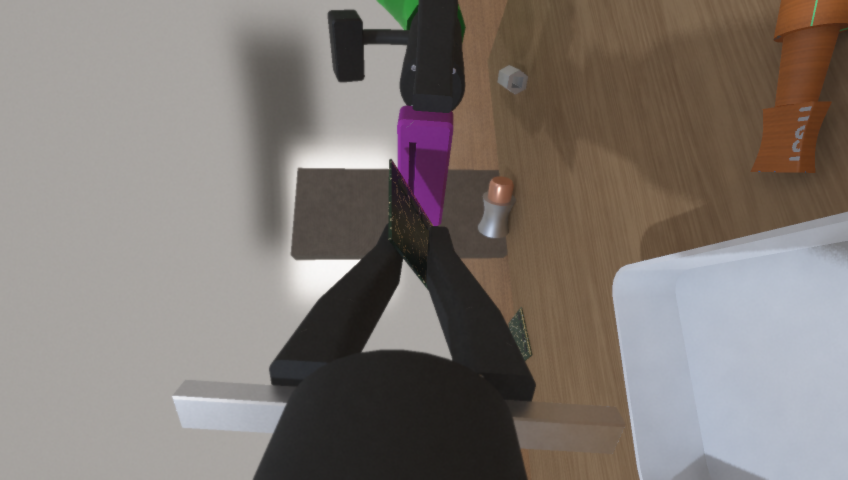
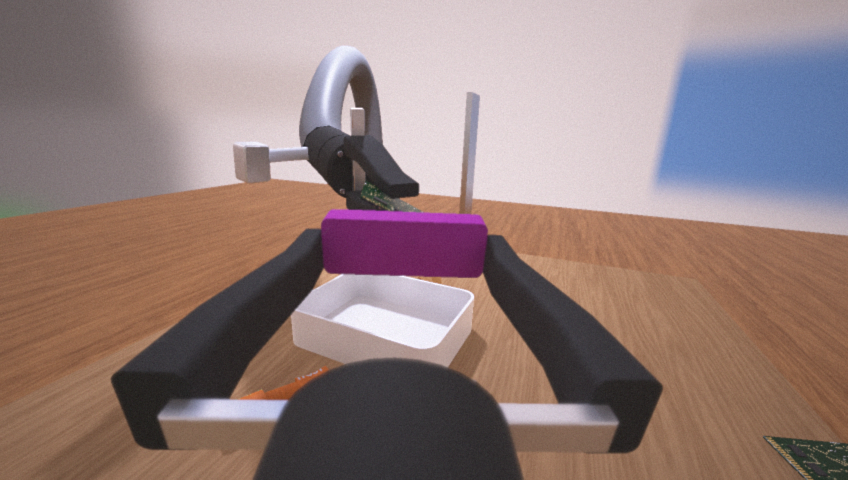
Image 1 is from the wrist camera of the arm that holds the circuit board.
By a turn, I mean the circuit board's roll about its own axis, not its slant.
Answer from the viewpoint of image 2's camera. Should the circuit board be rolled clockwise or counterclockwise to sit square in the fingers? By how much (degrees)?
counterclockwise, 28.0°
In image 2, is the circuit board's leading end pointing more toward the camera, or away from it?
toward
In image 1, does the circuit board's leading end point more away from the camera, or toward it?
away
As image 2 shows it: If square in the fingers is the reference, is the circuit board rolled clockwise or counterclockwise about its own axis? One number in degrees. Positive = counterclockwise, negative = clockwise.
-28.0
